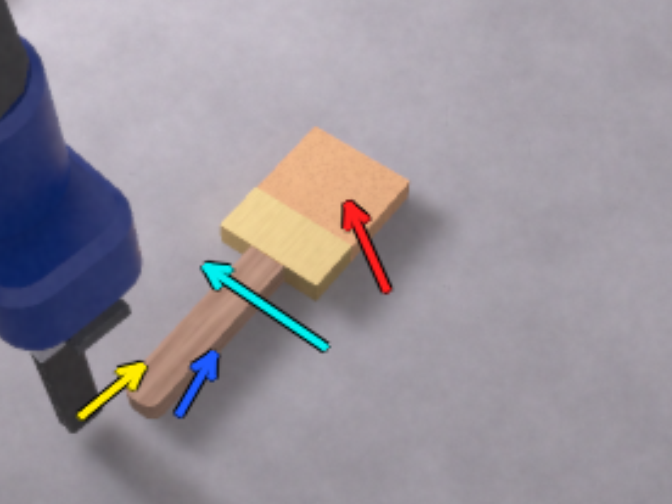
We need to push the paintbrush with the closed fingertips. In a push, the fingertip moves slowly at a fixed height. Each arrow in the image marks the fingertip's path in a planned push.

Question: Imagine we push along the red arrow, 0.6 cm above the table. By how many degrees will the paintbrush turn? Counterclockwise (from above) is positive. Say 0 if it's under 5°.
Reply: 15
